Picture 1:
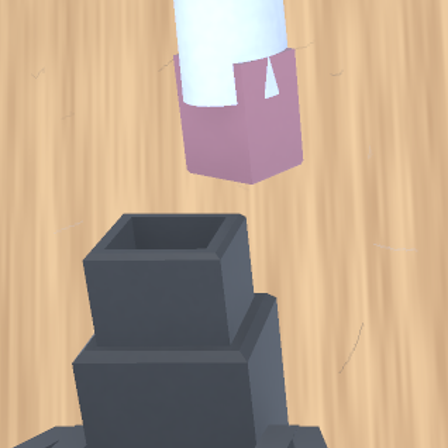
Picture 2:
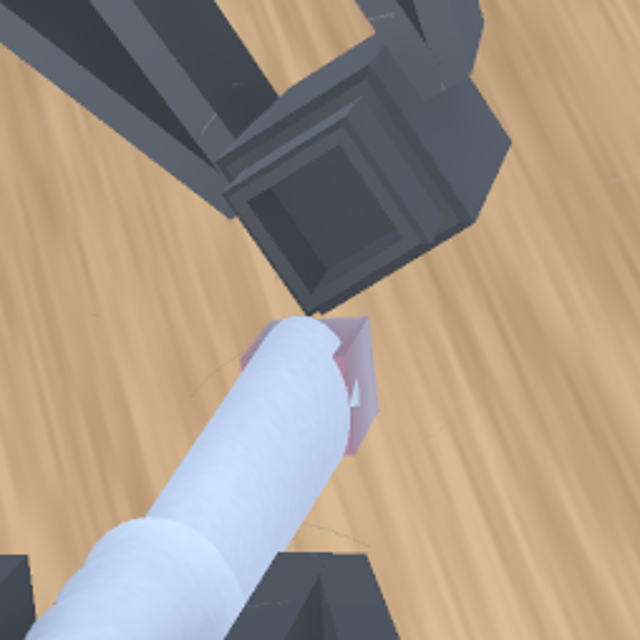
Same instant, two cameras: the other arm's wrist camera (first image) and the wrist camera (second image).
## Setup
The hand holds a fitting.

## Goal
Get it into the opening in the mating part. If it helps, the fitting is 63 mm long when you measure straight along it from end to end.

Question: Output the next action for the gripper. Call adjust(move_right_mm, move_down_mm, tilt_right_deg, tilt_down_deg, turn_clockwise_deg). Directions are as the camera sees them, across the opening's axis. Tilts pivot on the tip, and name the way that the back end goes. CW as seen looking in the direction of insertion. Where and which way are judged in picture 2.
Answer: adjust(0.0, -9.1, 1, 1, -29)
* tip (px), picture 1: [246, 168]
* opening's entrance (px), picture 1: [167, 232]
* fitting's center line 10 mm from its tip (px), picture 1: [233, 41]
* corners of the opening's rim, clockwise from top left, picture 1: [131, 217], [226, 216], [205, 248], [104, 249]
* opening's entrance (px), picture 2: [325, 220]
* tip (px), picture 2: [325, 364]
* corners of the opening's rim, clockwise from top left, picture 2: [246, 201], [339, 143], [403, 238], [311, 294]
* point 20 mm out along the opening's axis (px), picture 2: [264, 305]
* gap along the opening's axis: 2.7 mm
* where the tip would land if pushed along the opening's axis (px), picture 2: [332, 352]
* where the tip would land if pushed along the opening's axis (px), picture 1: [249, 201]
